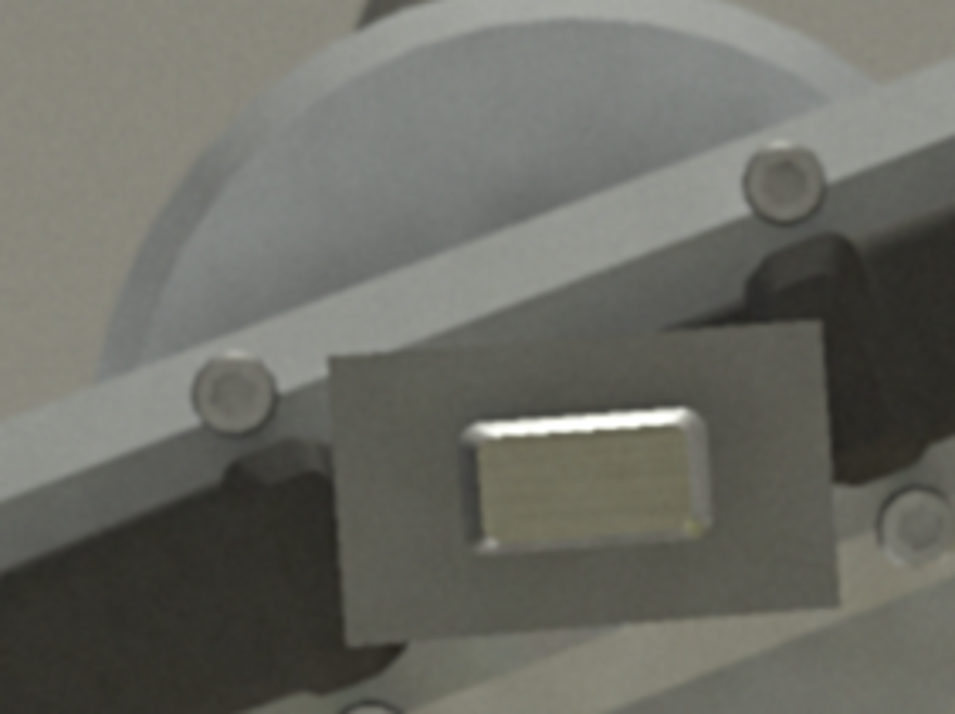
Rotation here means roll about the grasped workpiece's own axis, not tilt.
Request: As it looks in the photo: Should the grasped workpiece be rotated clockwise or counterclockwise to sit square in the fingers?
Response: Counterclockwise
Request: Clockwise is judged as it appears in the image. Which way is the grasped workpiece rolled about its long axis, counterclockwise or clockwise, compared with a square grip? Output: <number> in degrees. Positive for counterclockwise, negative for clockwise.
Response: -17.1
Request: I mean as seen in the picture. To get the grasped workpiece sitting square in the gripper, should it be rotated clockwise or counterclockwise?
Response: Counterclockwise
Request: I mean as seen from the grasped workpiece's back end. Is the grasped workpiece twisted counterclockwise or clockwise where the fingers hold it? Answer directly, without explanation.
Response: Counterclockwise
